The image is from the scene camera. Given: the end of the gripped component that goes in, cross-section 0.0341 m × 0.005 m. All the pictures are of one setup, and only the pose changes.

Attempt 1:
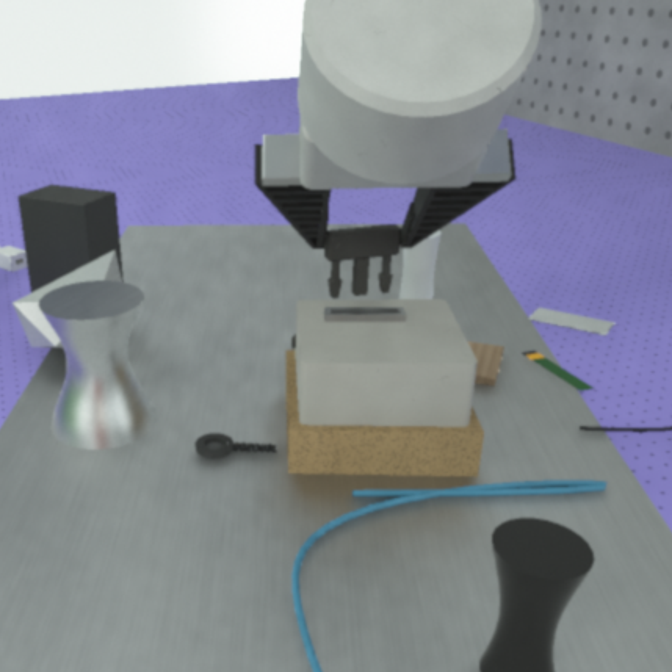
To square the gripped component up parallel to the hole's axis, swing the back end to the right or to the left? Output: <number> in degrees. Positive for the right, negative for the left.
0
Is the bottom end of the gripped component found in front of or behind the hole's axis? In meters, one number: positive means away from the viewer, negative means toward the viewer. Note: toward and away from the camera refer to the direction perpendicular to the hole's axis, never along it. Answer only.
0.0223

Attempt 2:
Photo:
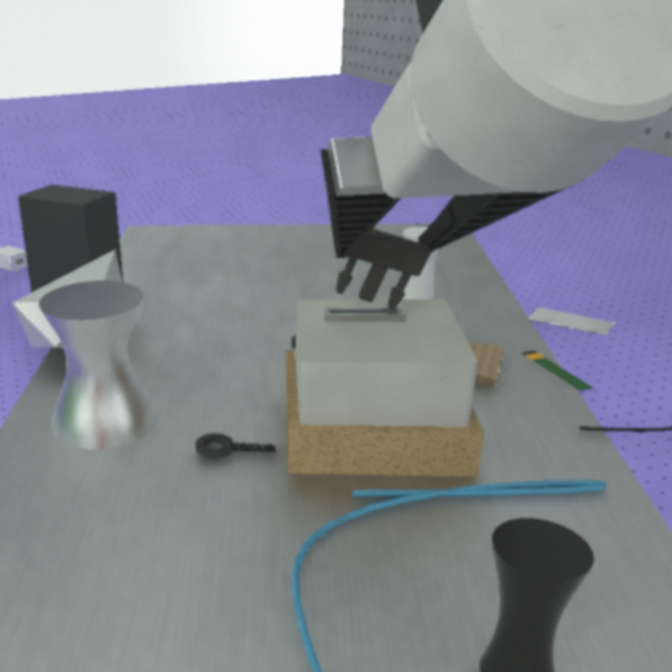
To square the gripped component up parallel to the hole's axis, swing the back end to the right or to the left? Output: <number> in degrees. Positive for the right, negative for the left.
-19
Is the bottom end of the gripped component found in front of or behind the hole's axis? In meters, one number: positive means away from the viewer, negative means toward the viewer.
0.0030

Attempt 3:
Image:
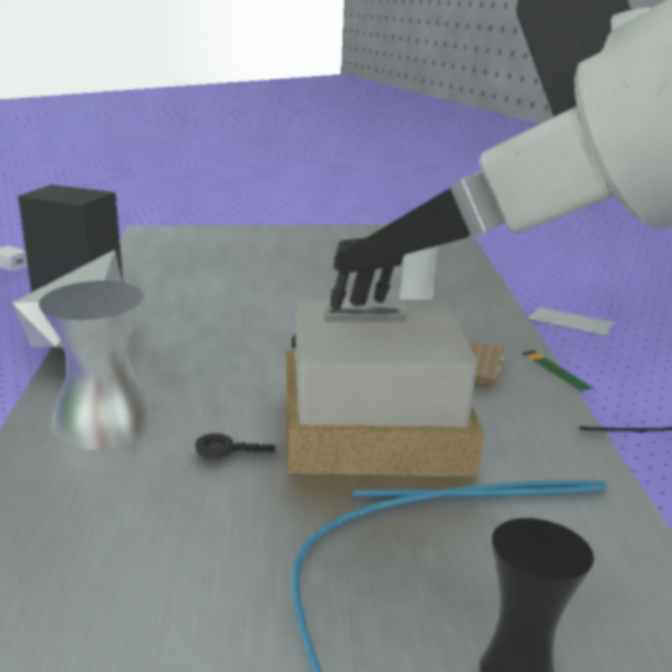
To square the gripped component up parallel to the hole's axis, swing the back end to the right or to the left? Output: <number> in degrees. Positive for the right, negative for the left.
-11
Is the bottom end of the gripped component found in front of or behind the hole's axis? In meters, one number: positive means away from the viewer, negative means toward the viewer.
0.0019

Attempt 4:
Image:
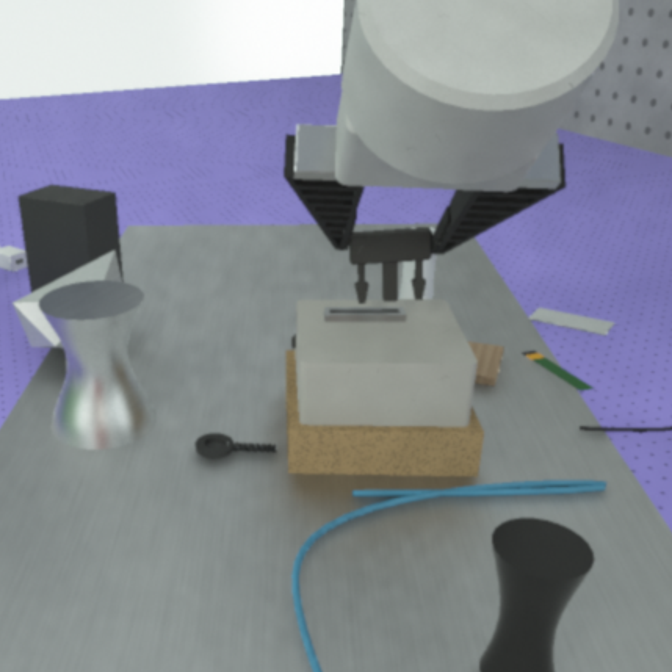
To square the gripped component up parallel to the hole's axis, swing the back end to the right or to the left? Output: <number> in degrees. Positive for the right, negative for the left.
4
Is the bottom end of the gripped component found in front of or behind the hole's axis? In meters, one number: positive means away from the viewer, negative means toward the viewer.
0.0049
